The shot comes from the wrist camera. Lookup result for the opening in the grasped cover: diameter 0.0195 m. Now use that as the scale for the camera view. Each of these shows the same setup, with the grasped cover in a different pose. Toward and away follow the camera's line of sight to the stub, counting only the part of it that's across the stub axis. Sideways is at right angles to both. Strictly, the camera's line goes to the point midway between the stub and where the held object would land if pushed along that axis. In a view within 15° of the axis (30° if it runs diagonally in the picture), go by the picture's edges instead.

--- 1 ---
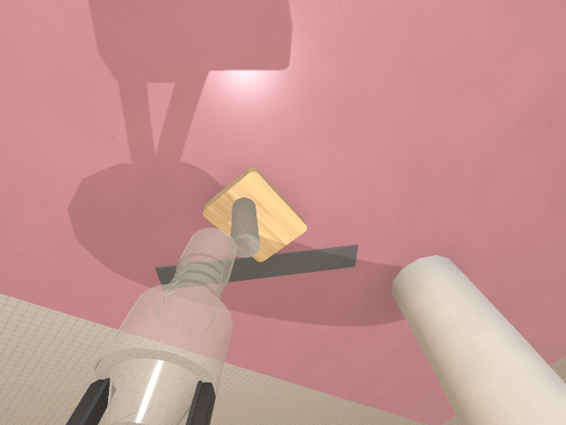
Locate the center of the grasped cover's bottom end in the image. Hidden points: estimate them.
(213, 246)
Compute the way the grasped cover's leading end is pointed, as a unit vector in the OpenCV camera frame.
[0.02, -0.50, 0.86]

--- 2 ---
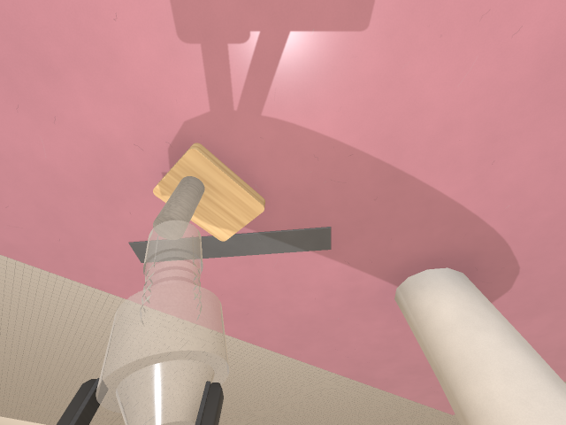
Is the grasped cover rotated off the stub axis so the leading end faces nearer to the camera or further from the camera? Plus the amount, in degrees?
Further, 10.0°
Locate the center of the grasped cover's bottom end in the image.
(175, 239)
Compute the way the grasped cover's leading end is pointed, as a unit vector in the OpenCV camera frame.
[-0.28, -0.57, 0.77]

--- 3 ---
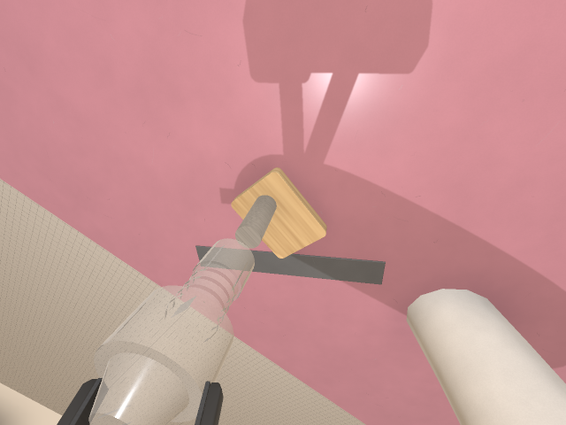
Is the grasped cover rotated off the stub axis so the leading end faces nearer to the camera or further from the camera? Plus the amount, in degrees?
Further, 4.2°
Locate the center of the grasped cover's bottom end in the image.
(232, 258)
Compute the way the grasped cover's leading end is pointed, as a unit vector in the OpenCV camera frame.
[0.21, -0.41, 0.89]

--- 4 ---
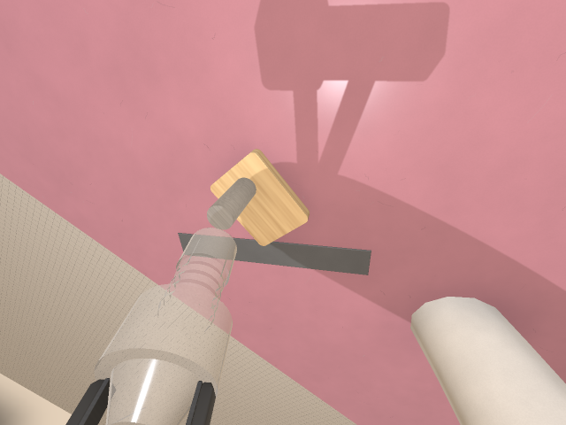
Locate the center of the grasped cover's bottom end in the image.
(213, 246)
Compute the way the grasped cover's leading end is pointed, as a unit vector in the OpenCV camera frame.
[0.02, -0.50, 0.86]

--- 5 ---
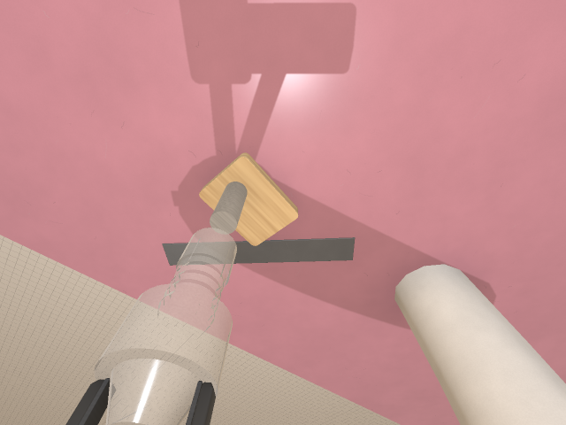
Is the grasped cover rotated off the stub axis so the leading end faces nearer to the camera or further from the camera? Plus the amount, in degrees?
0.0°
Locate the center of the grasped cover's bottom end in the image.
(213, 246)
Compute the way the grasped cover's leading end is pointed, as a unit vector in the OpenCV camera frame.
[0.02, -0.50, 0.86]
